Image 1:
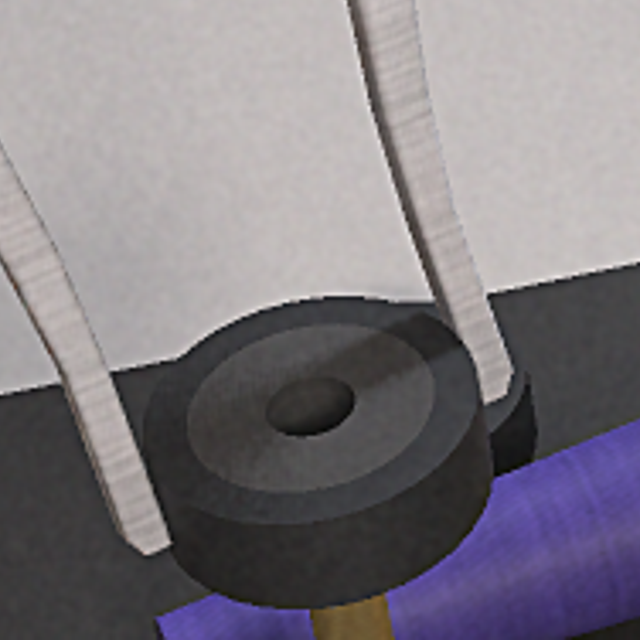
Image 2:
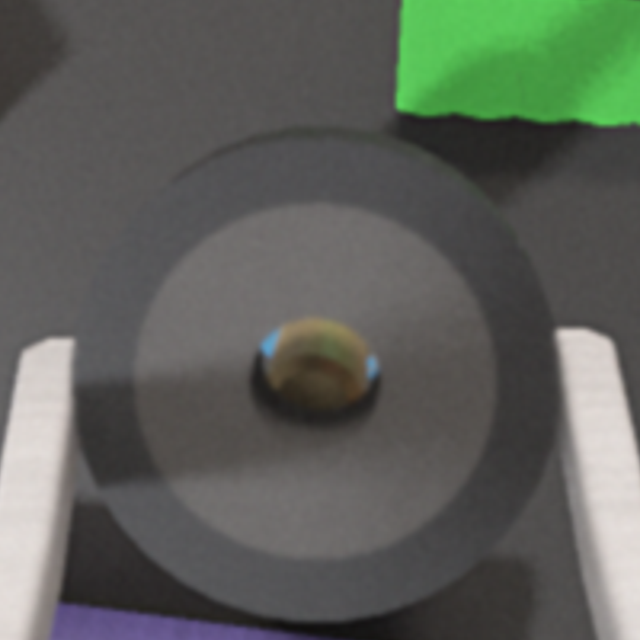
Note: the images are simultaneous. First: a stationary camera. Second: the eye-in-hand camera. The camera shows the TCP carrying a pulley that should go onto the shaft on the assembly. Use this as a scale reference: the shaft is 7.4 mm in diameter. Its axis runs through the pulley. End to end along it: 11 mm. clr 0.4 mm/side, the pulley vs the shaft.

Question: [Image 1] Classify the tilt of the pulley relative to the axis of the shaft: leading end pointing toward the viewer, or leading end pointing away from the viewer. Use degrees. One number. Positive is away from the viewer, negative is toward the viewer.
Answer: 0

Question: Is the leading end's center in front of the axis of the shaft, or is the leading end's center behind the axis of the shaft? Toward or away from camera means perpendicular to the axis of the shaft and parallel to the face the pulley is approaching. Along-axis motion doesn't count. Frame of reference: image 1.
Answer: in front

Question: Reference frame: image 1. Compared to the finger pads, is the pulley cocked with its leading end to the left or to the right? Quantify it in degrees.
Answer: left, 2 deg

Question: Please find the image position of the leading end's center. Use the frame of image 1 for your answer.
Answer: (328,496)

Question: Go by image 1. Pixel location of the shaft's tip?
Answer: (320,468)

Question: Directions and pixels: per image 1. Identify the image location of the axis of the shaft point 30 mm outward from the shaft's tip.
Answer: (269,211)

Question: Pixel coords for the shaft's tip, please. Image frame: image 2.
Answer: (310,409)

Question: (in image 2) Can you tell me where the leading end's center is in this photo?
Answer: (321,350)

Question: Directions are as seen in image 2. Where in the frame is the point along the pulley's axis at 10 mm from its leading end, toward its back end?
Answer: (315,380)

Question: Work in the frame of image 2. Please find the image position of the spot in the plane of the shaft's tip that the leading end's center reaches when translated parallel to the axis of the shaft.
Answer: (321,349)

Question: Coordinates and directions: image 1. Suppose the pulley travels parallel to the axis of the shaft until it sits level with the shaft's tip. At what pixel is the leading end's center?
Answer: (329,498)

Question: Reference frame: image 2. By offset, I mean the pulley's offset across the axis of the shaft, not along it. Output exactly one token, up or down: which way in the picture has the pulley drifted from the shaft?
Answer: up

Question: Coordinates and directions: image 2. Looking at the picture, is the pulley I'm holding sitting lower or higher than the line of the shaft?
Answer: higher
